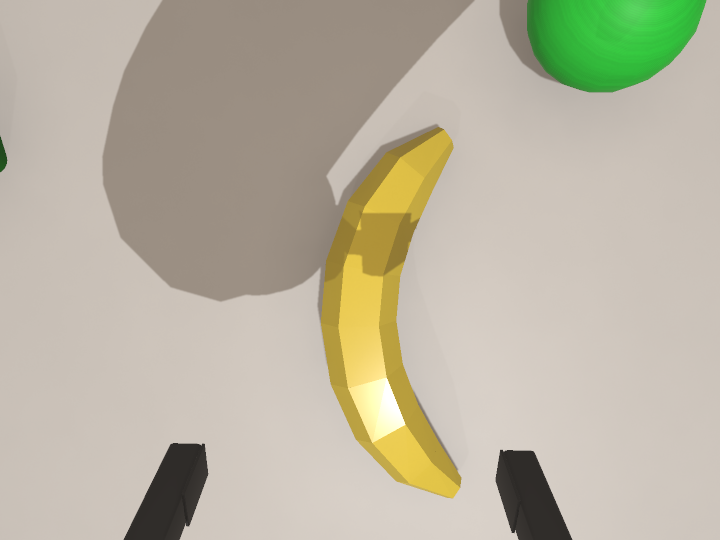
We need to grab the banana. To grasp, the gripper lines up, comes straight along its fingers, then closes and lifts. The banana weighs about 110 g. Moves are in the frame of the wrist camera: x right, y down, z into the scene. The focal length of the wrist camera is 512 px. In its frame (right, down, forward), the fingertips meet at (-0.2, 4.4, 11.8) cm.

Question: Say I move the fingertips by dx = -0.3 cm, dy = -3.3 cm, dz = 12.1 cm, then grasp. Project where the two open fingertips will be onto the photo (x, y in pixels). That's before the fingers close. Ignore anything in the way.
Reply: (277, 291) and (421, 294)

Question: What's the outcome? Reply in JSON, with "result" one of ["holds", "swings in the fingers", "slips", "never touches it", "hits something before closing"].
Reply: {"result": "holds"}

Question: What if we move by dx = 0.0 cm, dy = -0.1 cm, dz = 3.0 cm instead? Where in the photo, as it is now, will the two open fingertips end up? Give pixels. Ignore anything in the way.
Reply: (237, 416) and (469, 421)

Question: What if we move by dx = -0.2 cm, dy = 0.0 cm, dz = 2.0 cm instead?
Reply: (223, 431) and (471, 436)

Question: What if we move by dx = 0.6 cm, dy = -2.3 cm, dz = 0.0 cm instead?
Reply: (231, 357) and (522, 363)

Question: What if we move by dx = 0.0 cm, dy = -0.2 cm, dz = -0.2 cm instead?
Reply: (204, 452) and (499, 458)
